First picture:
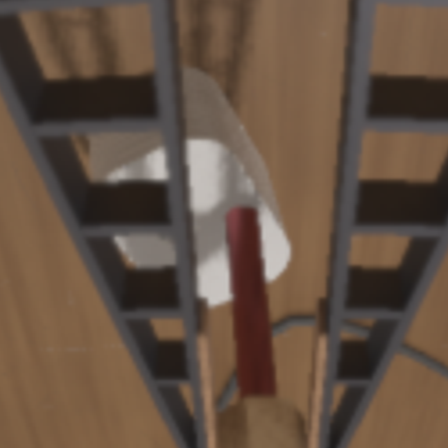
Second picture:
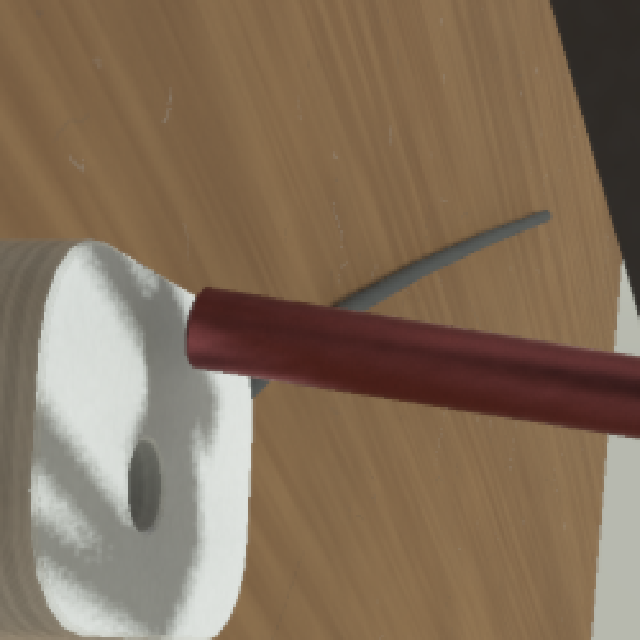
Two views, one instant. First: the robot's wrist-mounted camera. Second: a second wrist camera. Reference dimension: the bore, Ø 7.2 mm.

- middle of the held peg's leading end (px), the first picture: (242, 215)
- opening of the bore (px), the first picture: (178, 229)
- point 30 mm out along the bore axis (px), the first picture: (198, 348)
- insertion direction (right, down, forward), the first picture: [-0.18, -0.83, 0.53]
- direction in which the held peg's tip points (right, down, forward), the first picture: [-0.08, -0.91, 0.41]
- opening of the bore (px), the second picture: (147, 486)
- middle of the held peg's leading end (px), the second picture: (197, 326)
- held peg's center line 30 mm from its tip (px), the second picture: (571, 386)
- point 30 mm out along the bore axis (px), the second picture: (530, 485)
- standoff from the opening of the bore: 3.0 mm
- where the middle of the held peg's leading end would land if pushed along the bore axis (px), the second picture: (160, 327)
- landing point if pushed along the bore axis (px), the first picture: (239, 205)
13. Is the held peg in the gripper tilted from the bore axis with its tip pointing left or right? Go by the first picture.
right
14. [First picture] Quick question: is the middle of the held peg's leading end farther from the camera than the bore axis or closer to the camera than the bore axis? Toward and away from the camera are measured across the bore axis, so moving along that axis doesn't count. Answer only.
closer
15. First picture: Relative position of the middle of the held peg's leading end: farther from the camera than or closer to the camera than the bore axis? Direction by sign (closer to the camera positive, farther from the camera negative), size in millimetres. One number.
3.1
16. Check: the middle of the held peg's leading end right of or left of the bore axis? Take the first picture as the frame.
right
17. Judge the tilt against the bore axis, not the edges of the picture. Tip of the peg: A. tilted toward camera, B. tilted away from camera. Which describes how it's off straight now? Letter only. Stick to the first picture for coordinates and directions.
A
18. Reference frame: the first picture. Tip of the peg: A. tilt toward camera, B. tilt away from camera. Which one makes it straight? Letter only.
B
